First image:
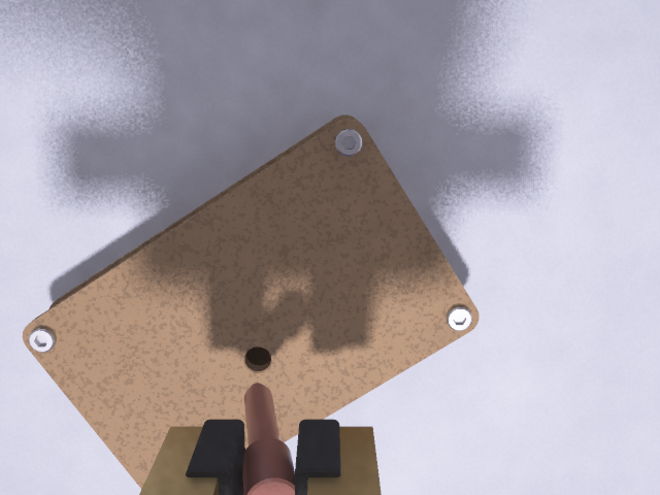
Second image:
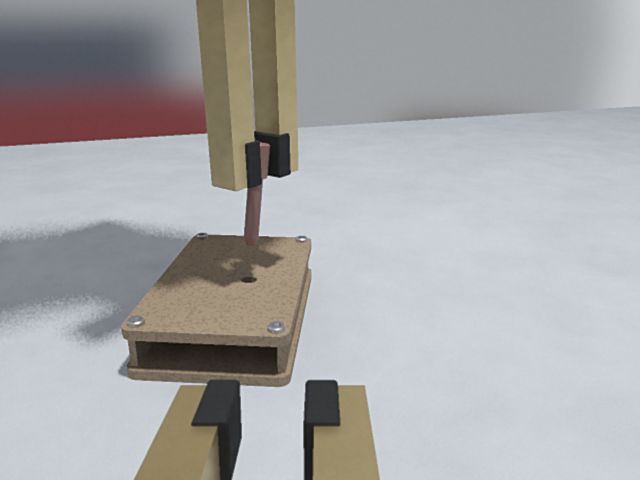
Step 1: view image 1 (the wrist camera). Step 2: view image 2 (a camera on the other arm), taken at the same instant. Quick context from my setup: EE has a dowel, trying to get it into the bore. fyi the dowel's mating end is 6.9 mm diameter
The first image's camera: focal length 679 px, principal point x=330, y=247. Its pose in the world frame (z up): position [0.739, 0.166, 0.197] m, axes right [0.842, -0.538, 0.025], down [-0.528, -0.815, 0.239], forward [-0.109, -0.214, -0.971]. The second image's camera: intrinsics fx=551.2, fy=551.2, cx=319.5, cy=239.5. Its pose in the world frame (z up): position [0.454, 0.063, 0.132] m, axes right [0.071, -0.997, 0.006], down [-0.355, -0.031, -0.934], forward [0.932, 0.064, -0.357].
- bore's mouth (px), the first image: x=257, y=359
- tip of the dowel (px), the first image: x=257, y=390
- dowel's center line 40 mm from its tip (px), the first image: x=270, y=484
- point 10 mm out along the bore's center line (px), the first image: x=254, y=375
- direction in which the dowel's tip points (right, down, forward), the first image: [-0.16, -0.25, 0.95]
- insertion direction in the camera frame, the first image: [-0.02, -0.24, 0.97]
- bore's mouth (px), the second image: x=248, y=279
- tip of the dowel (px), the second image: x=250, y=244
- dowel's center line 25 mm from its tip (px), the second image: x=254, y=191
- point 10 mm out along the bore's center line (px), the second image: x=248, y=259
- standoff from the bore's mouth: 17.2 mm
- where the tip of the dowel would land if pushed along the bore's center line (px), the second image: x=252, y=279
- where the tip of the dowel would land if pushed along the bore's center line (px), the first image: x=262, y=362
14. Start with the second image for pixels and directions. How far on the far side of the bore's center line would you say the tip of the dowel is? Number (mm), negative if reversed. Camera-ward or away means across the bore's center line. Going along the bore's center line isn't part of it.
0.3
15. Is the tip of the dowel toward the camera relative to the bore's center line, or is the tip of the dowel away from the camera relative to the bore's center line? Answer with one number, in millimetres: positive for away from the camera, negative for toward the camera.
0.3
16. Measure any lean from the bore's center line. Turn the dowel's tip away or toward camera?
away
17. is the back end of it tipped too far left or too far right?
right
